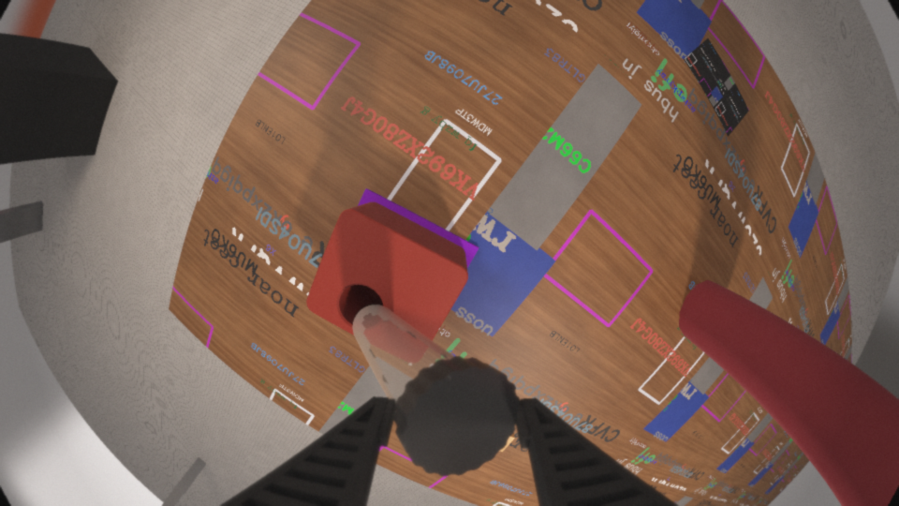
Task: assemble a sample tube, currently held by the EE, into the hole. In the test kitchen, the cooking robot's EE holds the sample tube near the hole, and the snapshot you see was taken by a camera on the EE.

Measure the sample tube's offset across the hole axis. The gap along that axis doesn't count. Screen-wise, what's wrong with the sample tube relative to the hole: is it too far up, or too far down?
It's too far down on the screen.
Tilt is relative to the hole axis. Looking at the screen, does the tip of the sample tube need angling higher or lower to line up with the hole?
Higher
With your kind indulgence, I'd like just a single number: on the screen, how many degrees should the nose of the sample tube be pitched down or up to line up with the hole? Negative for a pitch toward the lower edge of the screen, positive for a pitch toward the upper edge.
+12°
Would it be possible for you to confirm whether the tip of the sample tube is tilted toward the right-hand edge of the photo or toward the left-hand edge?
It is tilted toward the left-hand edge.
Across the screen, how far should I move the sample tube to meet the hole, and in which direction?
11 mm to the left
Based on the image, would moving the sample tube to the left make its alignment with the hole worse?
No
